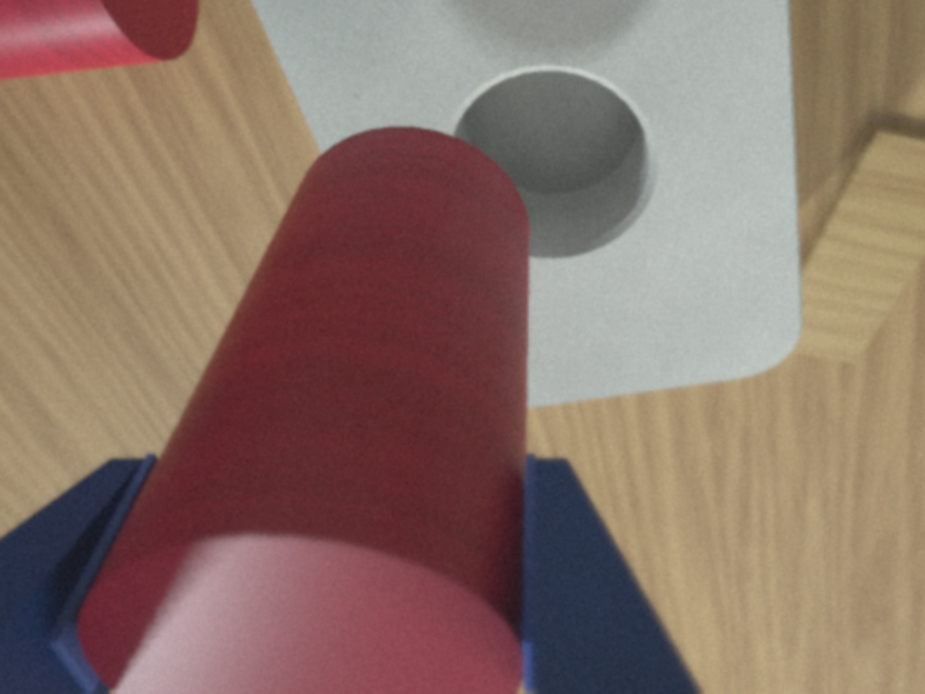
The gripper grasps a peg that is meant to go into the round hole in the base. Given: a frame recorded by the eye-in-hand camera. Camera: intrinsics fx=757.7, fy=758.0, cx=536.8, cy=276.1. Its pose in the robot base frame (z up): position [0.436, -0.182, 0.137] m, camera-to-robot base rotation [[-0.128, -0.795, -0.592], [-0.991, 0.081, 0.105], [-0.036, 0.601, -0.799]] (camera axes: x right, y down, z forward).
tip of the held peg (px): (412, 234)
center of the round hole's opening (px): (548, 170)
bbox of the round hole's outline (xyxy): [448, 74, 650, 252]
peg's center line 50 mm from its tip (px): (329, 579)
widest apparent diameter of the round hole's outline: 202 px
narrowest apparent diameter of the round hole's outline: 178 px
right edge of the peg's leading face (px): (528, 252)
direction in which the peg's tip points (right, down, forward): [0.00, -0.59, 0.81]
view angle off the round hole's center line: 29°
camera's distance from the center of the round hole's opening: 11.9 cm
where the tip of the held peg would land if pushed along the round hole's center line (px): (435, 157)
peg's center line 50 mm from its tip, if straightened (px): (307, 583)
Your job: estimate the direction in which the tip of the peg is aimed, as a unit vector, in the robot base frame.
[-0.01, 0.04, -1.00]
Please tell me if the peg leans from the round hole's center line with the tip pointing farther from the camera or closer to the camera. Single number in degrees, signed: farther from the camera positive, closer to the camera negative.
1
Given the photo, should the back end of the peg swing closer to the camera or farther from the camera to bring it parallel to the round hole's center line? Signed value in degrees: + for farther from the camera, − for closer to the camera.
1
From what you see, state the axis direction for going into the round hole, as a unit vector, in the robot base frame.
[0.00, 0.00, -1.00]
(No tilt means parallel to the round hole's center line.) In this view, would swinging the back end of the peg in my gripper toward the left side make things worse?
No
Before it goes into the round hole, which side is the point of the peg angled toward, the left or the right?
It's angled toward the left.
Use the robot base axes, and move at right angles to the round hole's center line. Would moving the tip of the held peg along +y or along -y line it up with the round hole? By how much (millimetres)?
-y, 17 mm
